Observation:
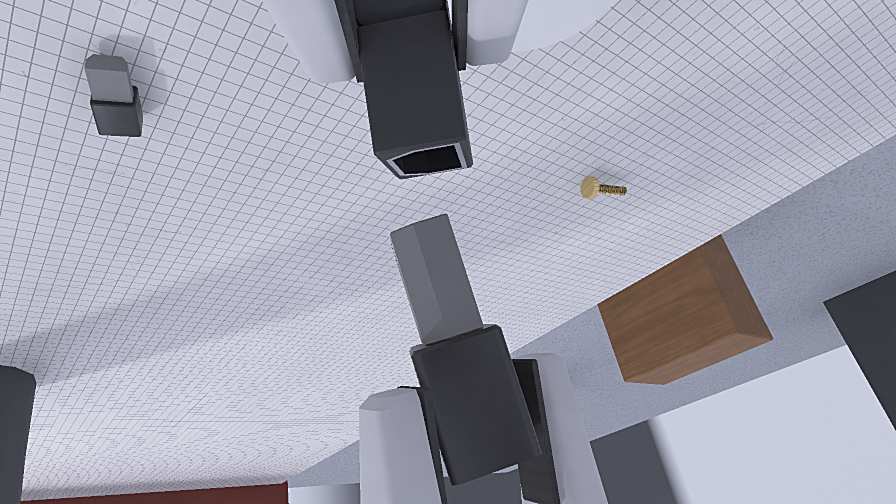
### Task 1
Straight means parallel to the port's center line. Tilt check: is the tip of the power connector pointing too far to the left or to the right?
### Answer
left
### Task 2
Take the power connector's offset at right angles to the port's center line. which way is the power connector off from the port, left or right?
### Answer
left
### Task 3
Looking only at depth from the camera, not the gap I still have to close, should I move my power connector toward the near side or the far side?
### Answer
Toward the near side.
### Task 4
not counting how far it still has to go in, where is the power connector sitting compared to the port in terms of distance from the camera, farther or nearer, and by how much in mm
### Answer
farther, 2.4 mm
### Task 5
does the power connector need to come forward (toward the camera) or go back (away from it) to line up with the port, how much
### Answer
forward, 2.4 mm
